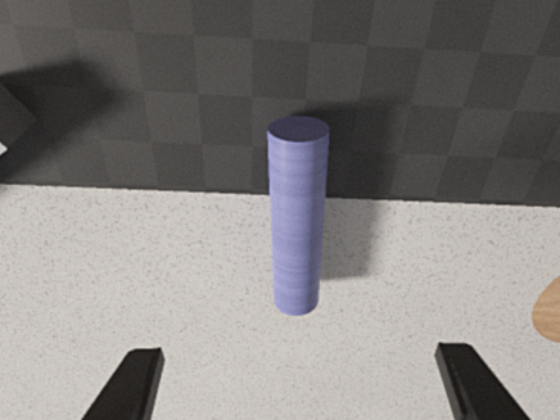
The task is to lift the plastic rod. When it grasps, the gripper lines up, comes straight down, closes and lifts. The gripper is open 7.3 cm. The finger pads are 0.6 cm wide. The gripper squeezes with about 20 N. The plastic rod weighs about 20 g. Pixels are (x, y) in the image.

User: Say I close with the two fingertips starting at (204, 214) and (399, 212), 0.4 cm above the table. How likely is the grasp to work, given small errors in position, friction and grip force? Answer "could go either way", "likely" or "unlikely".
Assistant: likely
